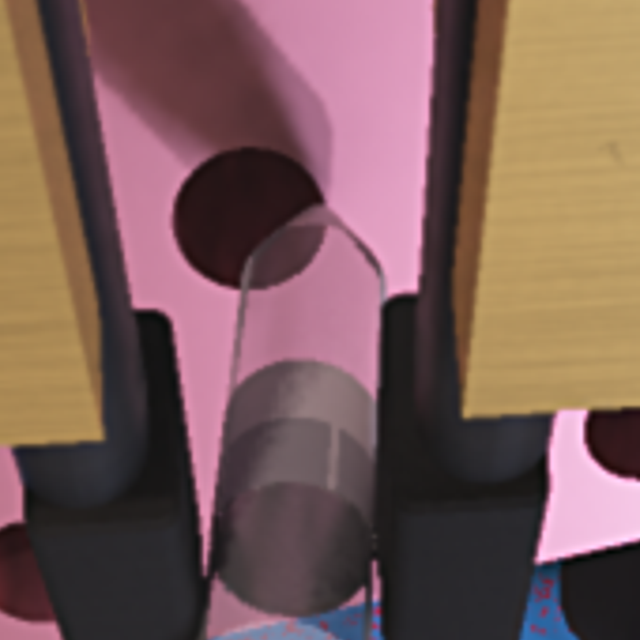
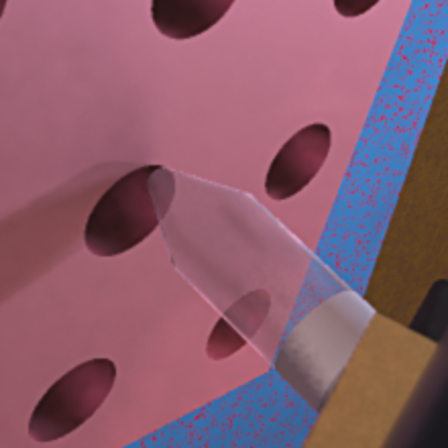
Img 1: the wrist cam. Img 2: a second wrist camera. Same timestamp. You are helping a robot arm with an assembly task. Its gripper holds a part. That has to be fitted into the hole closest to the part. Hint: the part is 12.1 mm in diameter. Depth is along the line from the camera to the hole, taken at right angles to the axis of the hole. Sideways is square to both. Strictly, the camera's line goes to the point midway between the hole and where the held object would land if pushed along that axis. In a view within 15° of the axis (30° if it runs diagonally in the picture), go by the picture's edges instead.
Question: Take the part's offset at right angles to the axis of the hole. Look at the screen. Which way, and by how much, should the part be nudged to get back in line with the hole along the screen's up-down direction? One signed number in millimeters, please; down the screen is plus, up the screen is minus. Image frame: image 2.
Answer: +5.0 mm
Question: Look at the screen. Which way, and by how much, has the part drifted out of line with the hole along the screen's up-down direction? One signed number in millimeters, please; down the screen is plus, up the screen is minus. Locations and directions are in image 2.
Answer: -5.0 mm
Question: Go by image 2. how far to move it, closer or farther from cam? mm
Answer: farther, 3.3 mm
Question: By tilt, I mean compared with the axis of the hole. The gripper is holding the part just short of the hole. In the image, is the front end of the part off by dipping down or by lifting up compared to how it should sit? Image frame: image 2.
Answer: up
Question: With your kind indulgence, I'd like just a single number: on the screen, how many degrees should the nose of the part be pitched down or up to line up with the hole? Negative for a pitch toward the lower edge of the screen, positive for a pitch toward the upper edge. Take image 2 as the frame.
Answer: -6°
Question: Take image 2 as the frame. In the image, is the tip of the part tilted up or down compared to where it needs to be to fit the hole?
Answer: up
